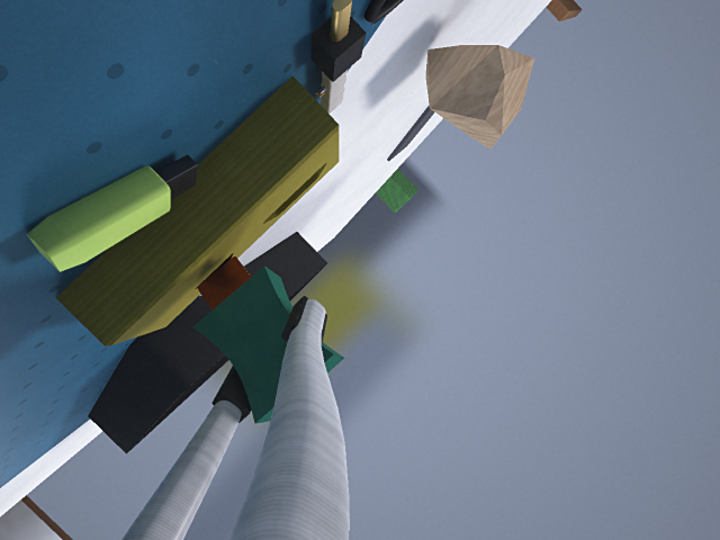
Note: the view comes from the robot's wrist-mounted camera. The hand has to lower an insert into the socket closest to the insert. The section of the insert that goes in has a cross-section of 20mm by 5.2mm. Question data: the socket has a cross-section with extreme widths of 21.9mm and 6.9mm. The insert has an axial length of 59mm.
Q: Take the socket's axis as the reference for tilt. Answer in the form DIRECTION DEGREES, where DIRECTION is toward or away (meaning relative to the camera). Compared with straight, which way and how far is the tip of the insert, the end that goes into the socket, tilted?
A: away 21
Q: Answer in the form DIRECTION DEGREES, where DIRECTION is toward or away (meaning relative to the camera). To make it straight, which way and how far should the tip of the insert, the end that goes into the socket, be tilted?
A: toward 21
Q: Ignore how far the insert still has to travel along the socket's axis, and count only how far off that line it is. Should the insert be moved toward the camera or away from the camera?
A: away from the camera
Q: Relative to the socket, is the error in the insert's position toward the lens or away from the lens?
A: Toward the lens
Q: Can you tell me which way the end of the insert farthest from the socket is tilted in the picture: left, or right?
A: Left
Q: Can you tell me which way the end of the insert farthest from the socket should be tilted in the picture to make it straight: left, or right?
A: Right
